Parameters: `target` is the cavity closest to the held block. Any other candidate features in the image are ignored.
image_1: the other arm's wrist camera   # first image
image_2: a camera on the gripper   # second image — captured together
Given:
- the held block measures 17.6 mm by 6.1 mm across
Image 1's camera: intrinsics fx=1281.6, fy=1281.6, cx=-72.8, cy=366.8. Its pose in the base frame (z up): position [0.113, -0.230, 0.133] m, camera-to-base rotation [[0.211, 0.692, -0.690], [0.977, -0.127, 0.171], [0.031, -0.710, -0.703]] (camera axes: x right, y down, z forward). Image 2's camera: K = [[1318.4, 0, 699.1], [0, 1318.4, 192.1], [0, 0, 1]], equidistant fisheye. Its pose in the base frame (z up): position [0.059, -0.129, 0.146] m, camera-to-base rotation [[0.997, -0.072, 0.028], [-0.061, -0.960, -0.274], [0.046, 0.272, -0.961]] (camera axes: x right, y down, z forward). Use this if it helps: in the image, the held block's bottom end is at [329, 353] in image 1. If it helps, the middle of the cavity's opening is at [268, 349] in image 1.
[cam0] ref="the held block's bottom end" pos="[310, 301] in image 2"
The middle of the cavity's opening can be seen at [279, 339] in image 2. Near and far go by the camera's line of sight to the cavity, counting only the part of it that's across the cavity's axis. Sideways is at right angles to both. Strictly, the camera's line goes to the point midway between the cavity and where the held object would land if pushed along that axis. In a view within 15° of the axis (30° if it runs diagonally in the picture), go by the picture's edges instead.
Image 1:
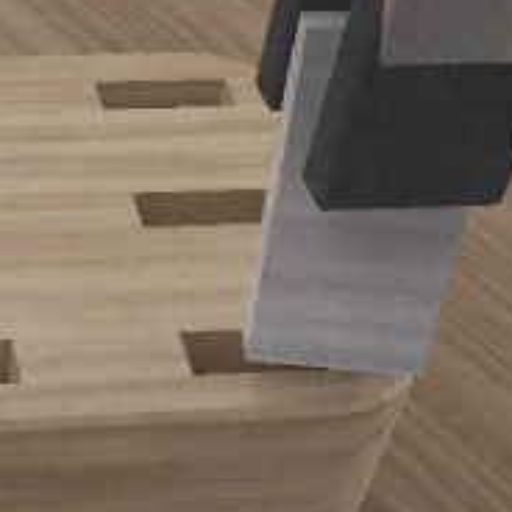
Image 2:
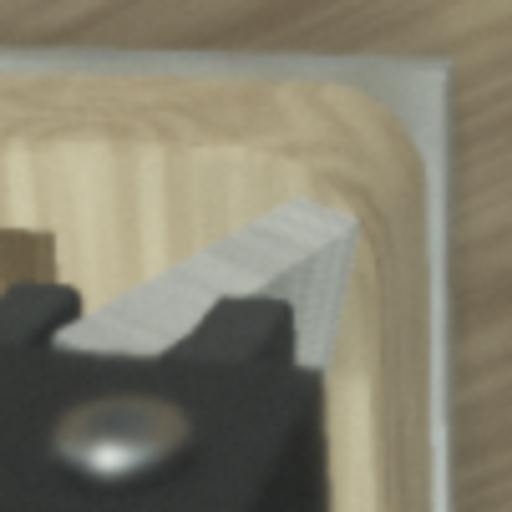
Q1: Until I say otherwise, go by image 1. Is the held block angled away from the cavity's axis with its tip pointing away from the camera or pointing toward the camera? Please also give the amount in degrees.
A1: toward, 12°
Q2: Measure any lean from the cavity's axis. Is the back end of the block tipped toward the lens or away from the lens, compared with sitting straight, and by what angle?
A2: Away from the lens, 12°
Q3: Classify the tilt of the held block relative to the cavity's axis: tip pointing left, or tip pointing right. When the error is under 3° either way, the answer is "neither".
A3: right
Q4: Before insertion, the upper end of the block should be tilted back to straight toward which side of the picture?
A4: Right
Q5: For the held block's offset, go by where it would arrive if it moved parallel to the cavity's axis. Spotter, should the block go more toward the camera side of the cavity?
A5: No
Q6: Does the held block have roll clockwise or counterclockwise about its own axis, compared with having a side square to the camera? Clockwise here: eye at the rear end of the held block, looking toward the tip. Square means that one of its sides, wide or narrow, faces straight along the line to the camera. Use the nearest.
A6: counterclockwise
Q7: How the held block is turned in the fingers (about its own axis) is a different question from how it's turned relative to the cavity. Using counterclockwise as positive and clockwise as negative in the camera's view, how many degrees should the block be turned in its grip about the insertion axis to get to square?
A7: +14°
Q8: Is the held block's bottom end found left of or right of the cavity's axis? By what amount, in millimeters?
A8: right, 6 mm
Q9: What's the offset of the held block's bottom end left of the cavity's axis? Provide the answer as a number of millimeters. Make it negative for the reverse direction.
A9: -6
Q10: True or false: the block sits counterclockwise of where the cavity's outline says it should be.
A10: False.
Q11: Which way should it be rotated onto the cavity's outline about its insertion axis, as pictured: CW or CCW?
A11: CCW
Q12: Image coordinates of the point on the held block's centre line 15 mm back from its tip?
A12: [358, 223]
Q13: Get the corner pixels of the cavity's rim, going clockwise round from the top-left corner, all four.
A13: [178, 331], [340, 325], [360, 368], [193, 375]
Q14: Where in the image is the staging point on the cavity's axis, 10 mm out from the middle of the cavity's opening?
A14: [289, 279]
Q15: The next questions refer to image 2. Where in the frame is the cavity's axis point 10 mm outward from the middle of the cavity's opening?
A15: [250, 385]
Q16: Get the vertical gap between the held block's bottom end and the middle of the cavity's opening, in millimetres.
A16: 3 mm
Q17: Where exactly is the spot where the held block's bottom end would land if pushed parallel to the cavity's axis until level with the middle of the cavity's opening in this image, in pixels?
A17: [317, 291]
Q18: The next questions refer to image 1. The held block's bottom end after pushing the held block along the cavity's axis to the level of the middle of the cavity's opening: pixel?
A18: [323, 372]
